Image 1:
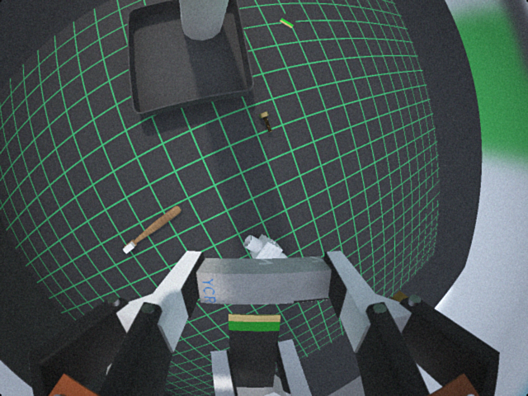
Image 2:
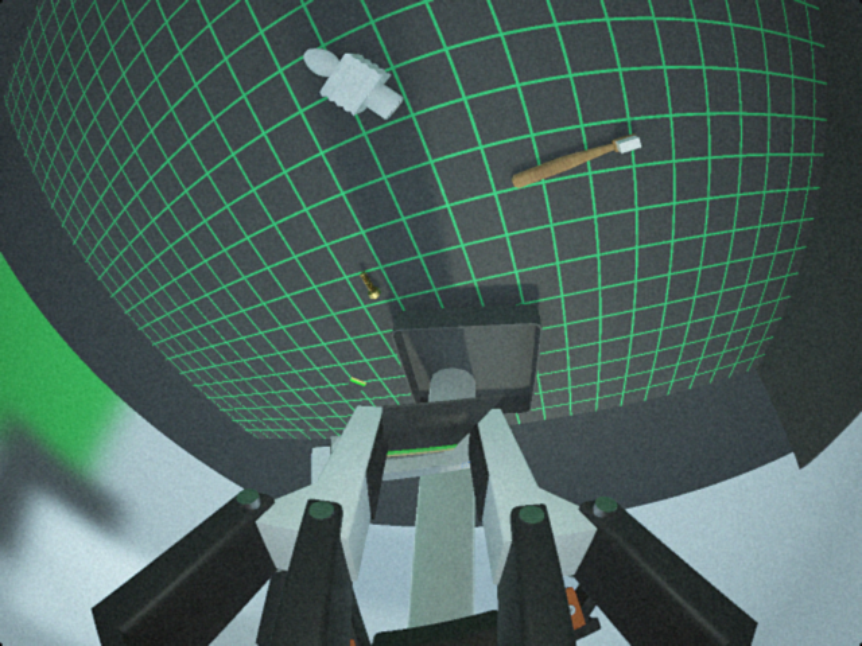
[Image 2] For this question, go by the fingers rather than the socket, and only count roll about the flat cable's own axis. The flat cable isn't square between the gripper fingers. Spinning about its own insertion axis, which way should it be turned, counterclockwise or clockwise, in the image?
clockwise

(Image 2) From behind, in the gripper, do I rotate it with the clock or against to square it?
with

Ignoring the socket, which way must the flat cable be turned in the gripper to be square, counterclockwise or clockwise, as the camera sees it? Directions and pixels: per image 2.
It must be turned clockwise in the gripper.

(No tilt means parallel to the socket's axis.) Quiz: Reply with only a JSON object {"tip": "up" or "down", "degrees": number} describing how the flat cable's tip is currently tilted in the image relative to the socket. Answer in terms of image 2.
{"tip": "up", "degrees": 5}

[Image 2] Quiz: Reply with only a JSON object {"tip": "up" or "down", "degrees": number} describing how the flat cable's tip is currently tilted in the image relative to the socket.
{"tip": "up", "degrees": 5}

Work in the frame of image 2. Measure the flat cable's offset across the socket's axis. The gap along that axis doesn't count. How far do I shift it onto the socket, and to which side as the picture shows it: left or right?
2.8 mm to the left

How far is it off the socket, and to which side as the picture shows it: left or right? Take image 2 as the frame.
2.8 mm to the right

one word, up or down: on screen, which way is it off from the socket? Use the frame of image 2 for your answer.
down

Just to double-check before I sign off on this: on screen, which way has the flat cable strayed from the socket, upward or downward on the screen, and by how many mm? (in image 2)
Downward, 1.4 mm

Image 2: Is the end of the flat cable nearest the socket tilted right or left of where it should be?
left

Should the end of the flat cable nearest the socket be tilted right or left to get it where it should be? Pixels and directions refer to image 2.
right
